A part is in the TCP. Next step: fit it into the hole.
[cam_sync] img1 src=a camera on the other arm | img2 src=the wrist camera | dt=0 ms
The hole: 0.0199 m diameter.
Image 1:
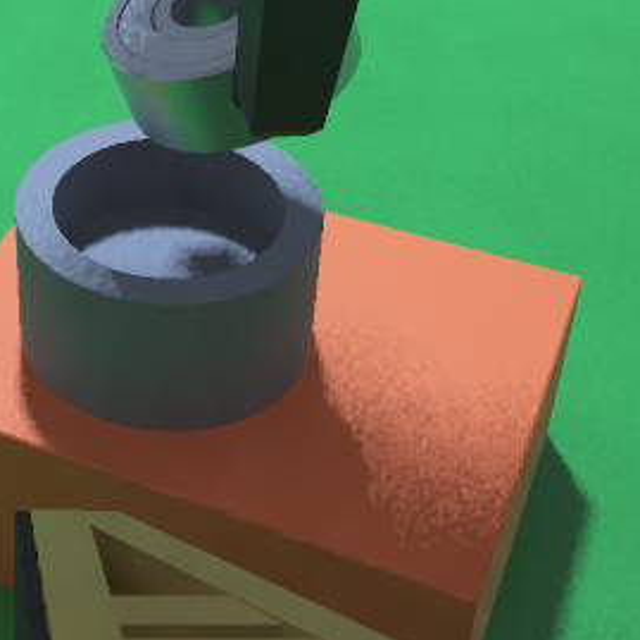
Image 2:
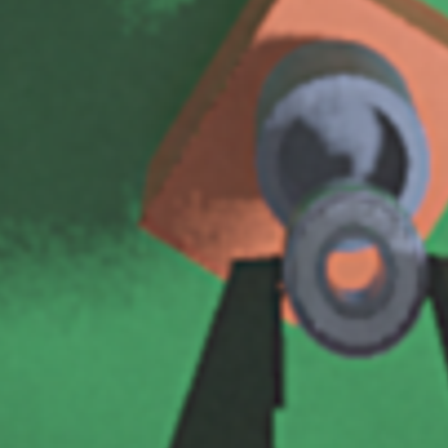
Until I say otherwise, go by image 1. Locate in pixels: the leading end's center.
[243, 72]
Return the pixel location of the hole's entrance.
[167, 203]
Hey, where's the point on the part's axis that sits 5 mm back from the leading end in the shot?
[224, 24]
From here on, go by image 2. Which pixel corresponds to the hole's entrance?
[343, 164]
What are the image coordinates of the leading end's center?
[350, 258]
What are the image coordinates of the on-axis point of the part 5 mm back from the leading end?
[353, 266]
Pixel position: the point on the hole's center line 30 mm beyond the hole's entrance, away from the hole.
[366, 299]
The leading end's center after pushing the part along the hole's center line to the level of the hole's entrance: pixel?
[341, 203]
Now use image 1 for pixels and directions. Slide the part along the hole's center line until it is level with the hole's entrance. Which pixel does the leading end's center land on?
[235, 200]
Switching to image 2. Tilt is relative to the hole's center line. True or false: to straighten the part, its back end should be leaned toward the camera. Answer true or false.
false
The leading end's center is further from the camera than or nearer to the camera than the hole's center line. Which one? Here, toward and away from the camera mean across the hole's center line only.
further
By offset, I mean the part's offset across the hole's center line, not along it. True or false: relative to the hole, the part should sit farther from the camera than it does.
False
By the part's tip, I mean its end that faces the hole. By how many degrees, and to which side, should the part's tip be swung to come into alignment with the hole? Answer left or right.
3.4 degrees, right
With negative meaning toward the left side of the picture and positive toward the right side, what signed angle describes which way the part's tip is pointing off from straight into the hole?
-3.4°
